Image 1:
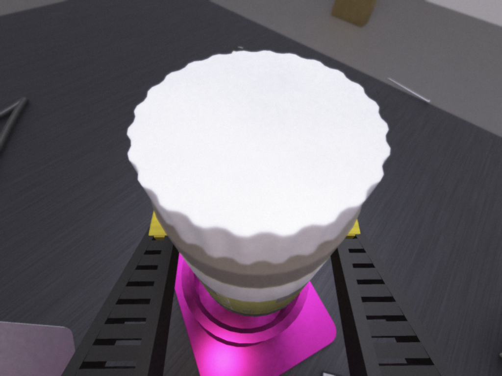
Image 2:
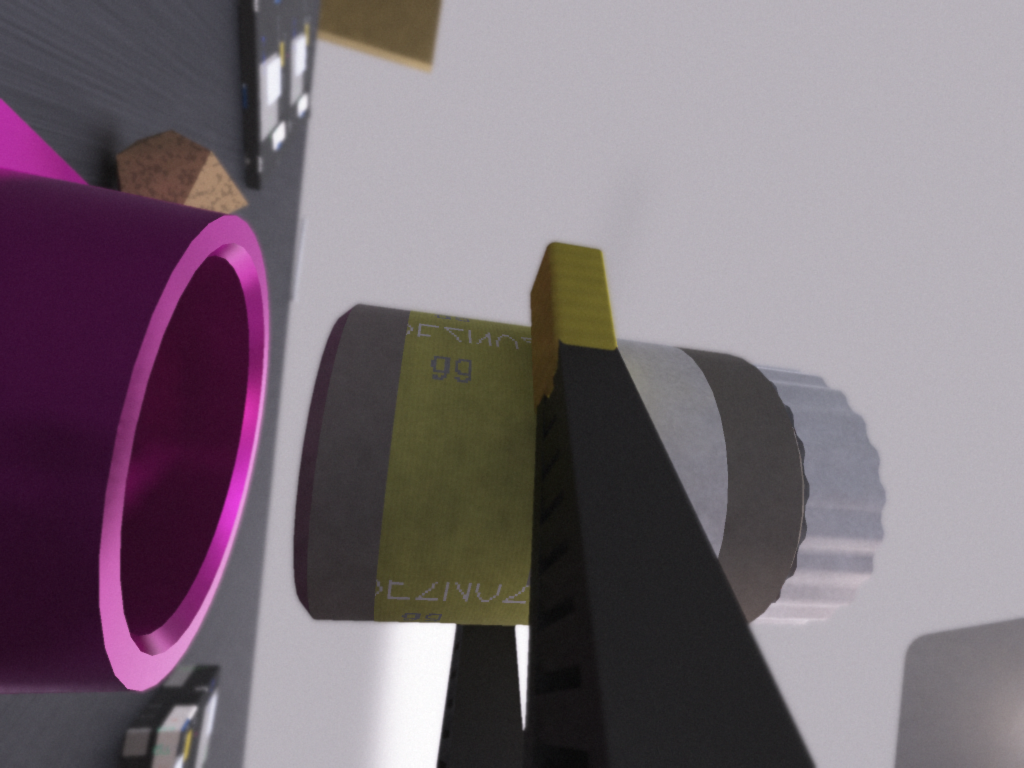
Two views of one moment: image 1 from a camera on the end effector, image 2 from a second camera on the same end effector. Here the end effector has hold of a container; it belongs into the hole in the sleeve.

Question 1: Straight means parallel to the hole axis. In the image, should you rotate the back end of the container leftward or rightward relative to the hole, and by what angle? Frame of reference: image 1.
Rightward, 4.6°
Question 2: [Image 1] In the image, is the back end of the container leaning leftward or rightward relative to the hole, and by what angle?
Leftward, 4.6°
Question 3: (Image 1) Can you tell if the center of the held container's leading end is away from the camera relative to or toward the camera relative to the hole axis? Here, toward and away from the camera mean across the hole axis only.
Away
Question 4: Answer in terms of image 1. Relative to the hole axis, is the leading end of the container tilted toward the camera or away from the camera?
Away
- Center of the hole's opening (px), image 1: (246, 268)
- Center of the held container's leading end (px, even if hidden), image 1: (253, 257)
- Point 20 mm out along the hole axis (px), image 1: (250, 253)
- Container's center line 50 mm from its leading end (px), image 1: (255, 195)
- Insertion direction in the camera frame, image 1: [-0.09, 0.57, 0.82]
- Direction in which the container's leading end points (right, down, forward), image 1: [0.00, 0.55, 0.83]
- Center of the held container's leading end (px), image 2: (329, 453)
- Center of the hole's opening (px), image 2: (216, 437)
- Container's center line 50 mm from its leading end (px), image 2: (640, 478)
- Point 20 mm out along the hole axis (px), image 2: (364, 452)
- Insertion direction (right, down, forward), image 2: [-0.95, -0.14, -0.27]
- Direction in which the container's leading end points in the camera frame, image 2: [-0.98, -0.11, -0.18]
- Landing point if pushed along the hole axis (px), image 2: (218, 442)
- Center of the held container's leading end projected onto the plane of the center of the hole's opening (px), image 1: (250, 268)
